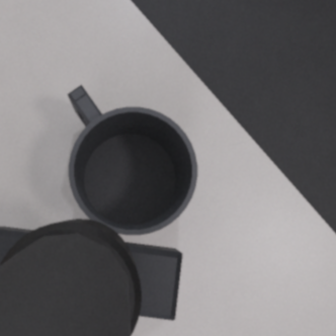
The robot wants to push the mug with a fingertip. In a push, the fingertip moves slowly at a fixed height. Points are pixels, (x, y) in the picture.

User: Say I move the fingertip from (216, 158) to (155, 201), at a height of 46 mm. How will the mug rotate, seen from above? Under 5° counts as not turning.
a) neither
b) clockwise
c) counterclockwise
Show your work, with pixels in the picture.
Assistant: In the picture, it goes mostly left.
The center of mass is at (126, 169).
The push's line passes below the center of mass.
Pushing left, below the center of mass, turns it clockwise.
Answer: b
